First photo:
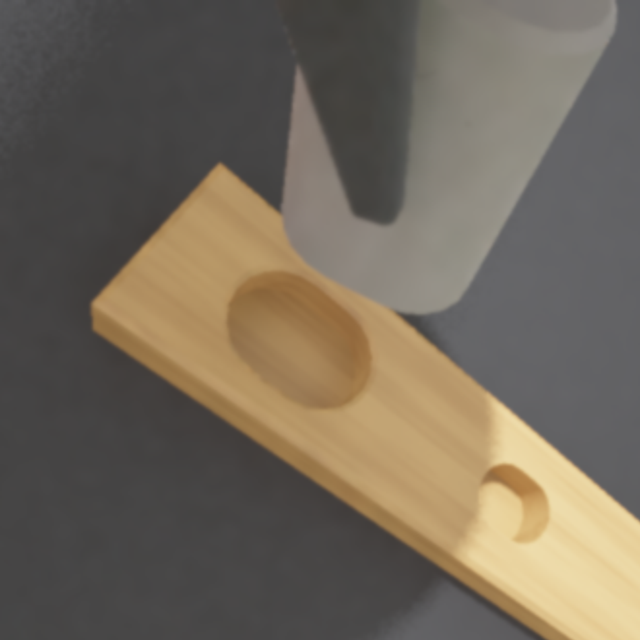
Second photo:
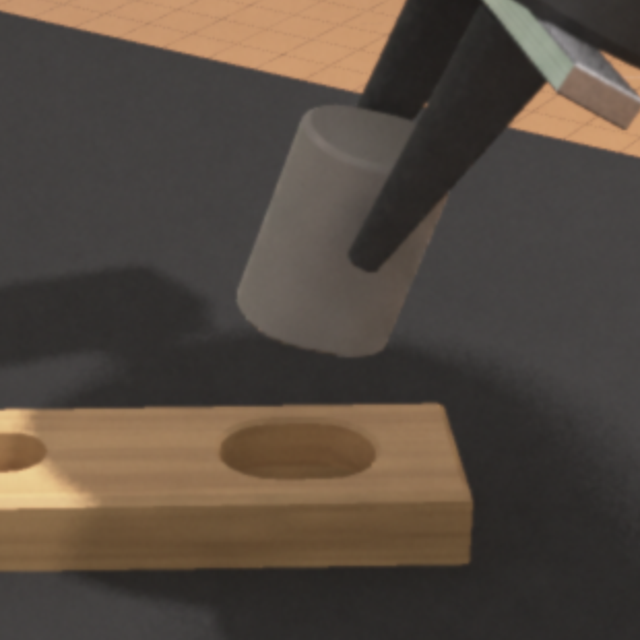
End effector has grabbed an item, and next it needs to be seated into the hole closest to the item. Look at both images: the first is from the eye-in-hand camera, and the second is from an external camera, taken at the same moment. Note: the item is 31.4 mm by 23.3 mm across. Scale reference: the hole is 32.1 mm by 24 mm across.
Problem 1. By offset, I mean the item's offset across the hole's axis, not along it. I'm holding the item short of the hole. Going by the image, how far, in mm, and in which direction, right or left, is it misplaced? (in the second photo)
1.9 mm, right
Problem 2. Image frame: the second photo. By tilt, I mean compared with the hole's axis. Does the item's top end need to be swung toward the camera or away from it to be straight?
The top end needs to be swung away from the camera.
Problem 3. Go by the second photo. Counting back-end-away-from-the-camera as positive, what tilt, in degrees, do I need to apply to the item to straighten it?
5 degrees
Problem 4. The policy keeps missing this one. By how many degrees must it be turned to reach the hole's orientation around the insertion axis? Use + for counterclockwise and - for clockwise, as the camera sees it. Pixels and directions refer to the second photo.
-5°
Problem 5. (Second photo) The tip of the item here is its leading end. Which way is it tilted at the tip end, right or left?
left
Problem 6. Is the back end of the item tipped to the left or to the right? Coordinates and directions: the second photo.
right
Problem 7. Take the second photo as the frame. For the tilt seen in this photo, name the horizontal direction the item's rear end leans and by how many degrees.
Right, 17°
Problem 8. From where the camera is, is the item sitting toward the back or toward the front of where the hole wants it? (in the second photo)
front
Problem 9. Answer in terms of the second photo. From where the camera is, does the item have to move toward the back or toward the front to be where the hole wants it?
back
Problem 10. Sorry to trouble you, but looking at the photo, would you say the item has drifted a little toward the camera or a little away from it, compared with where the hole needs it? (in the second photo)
toward
